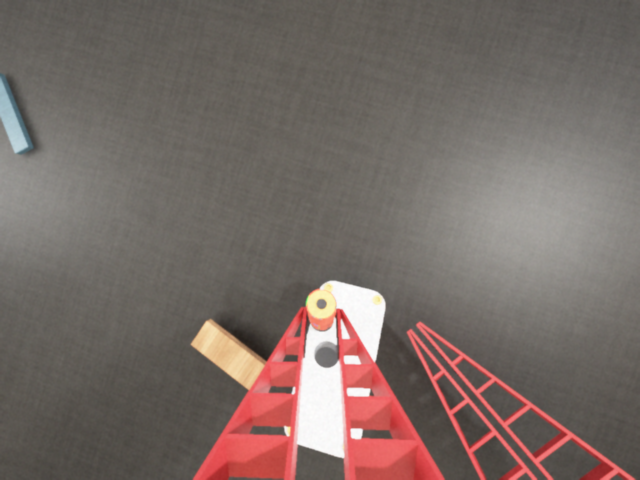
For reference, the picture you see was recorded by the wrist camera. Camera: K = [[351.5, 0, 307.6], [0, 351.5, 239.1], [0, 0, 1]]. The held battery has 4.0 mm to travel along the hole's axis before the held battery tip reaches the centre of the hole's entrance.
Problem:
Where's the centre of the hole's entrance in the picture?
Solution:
[326, 354]

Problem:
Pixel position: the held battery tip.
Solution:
[322, 320]

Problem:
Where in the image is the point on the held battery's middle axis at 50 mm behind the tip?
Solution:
[321, 304]

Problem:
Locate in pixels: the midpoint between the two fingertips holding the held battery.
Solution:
[321, 311]

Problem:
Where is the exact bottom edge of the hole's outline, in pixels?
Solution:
[327, 368]

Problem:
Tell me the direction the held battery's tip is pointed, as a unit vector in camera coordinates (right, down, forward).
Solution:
[0.04, 0.36, 0.93]

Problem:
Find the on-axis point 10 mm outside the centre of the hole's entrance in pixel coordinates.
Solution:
[327, 352]

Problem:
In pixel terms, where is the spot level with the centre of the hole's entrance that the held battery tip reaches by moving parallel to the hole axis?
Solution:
[322, 321]

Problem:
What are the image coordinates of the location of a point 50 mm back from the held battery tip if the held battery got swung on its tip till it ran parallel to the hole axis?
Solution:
[322, 300]

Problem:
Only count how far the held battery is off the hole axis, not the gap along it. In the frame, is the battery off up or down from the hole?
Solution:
up

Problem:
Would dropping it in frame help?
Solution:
Yes

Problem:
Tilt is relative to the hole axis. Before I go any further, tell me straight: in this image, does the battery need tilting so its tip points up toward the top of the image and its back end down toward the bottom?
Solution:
No

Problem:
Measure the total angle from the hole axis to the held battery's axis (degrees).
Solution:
2°
